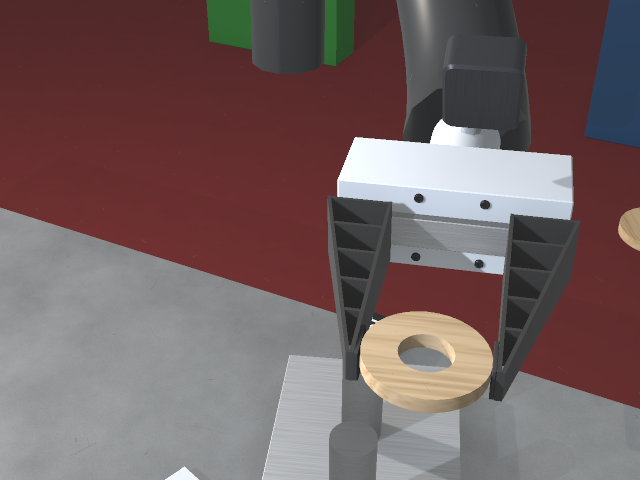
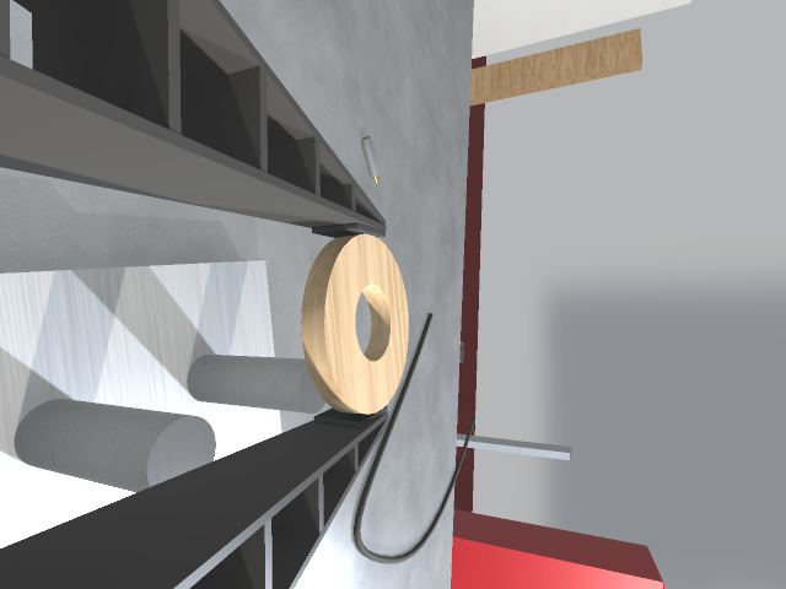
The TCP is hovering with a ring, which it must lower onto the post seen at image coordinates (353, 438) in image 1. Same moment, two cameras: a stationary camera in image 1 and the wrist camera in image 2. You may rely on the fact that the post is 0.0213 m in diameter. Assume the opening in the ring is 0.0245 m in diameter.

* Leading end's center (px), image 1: (424, 366)
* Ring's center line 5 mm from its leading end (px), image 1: (425, 357)
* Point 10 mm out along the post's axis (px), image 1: (353, 422)
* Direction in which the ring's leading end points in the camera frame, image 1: [-0.03, 0.83, 0.56]
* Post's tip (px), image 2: (315, 386)
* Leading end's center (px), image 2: (353, 323)
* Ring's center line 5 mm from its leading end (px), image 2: (367, 322)
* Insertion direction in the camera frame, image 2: [-0.91, 0.02, 0.41]
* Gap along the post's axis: 0.0295 m
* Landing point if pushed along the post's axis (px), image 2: (281, 322)
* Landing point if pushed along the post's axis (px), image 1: (420, 415)
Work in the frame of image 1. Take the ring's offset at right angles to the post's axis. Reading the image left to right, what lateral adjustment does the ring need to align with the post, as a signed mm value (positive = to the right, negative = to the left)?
-28.8 mm
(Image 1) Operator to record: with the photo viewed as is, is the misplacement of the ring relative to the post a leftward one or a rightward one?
Rightward
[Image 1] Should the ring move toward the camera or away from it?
toward
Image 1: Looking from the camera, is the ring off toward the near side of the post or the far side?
Far side
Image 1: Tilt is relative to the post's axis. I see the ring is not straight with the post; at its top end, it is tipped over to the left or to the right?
It is tipped to the right.
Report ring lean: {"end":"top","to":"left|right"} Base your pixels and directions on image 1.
{"end":"top","to":"right"}
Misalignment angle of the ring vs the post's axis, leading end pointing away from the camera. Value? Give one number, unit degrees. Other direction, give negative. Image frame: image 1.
0
